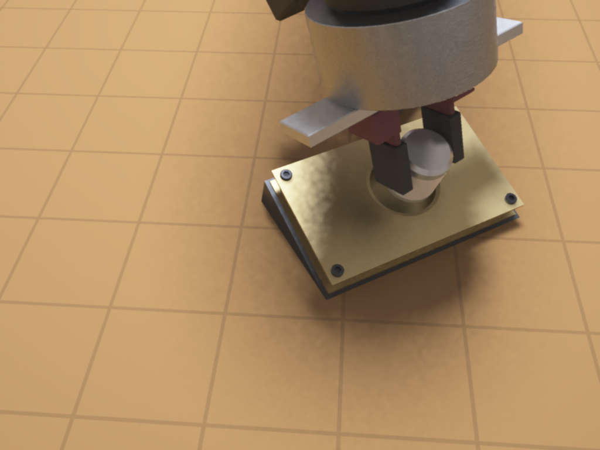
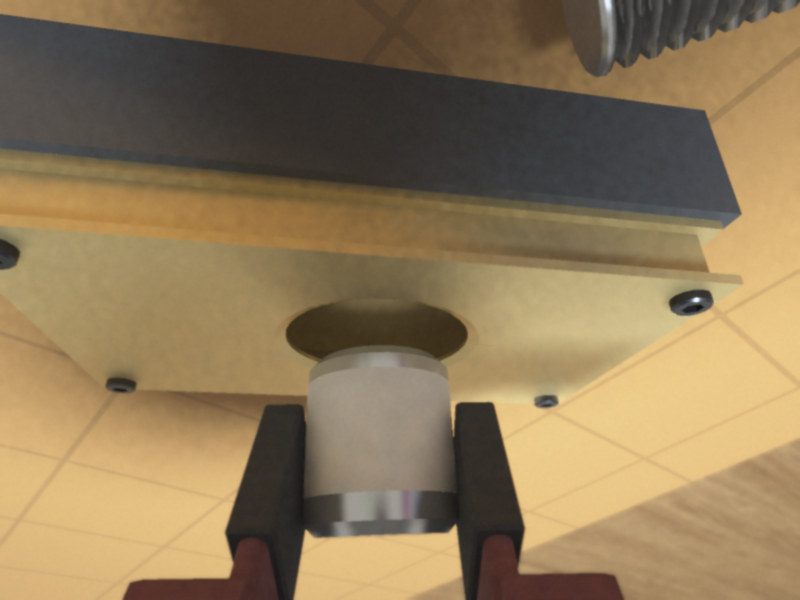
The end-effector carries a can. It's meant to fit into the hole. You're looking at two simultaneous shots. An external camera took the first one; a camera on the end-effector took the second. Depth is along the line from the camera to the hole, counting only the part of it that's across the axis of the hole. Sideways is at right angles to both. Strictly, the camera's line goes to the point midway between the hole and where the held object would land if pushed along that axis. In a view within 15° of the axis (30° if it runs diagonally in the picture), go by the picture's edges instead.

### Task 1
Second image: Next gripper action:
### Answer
It's lined up and straight, so guide it straight in.
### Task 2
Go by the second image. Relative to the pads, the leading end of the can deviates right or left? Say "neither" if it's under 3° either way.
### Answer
neither
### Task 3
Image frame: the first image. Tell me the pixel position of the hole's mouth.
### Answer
[403, 182]
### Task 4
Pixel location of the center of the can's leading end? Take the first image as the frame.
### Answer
[407, 181]
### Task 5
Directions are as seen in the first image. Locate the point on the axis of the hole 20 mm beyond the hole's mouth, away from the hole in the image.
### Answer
[414, 162]
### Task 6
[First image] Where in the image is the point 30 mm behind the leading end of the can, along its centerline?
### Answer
[427, 150]
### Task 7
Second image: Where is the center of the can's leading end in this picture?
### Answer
[378, 365]
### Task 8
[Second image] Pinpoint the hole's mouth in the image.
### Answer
[377, 344]
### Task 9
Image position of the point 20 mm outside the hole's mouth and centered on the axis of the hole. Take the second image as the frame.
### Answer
[376, 448]
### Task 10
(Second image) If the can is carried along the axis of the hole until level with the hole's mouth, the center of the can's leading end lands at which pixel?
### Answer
[378, 347]
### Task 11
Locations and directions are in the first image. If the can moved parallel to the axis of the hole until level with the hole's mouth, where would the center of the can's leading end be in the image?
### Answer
[405, 185]
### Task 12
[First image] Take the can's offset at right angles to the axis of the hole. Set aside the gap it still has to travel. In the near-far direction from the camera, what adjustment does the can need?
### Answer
Move it farther from the camera.
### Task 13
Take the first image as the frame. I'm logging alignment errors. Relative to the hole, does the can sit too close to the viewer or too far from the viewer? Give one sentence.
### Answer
It sits too close to the viewer.
